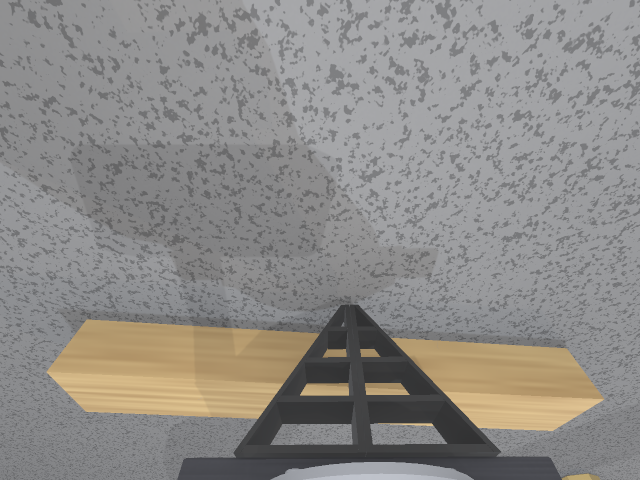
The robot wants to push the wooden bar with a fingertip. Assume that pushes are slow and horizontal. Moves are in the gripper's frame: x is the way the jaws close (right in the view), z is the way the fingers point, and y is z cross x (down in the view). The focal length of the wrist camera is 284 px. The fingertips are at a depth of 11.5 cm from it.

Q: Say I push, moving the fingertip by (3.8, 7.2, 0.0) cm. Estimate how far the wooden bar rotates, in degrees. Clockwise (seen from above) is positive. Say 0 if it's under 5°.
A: 20

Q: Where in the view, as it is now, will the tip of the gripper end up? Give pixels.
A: (411, 392)

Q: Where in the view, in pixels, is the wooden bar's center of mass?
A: (335, 378)

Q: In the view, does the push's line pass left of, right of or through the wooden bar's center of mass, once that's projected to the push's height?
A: Right of it

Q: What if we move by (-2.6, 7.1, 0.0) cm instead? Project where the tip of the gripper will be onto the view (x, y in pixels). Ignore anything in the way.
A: (296, 392)
